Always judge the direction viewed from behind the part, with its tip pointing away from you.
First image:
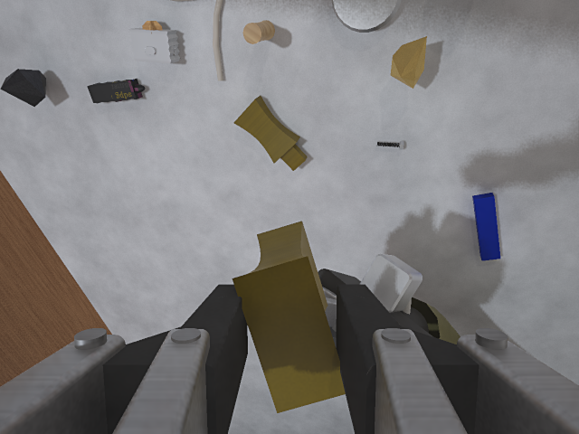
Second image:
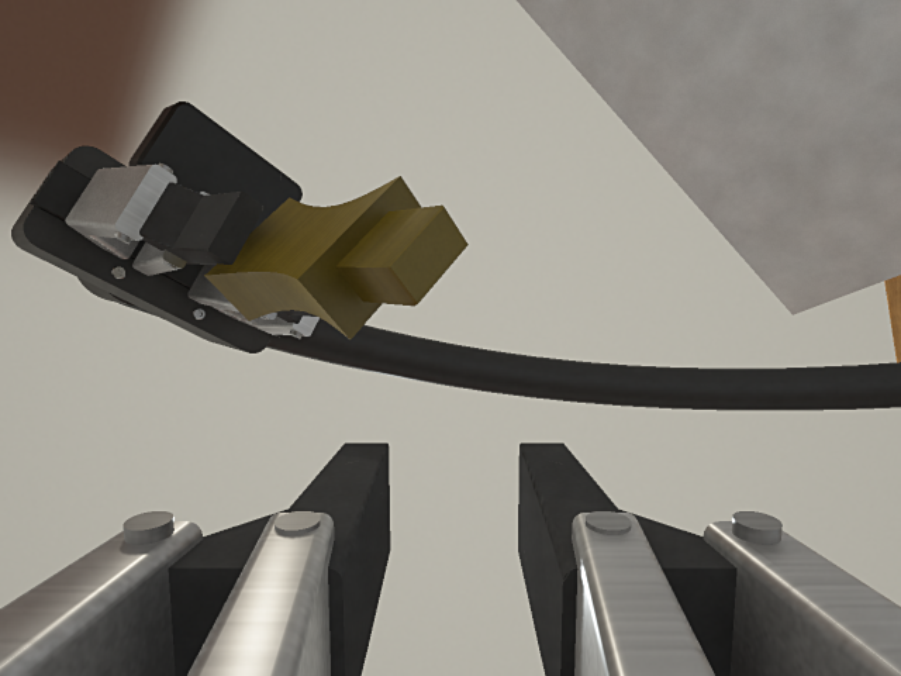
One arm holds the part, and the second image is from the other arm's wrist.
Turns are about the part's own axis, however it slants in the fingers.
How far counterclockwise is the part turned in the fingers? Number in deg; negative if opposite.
+17
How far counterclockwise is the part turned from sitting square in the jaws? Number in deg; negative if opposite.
+17
